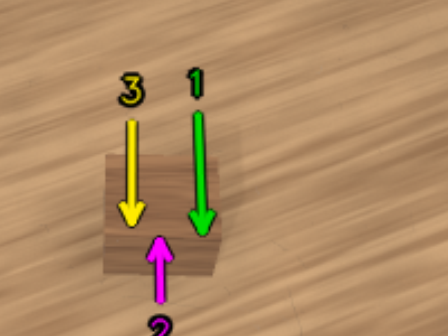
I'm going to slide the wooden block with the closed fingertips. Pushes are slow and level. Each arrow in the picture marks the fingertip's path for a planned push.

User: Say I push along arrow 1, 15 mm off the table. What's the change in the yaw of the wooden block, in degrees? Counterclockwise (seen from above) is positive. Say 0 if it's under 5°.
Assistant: -50
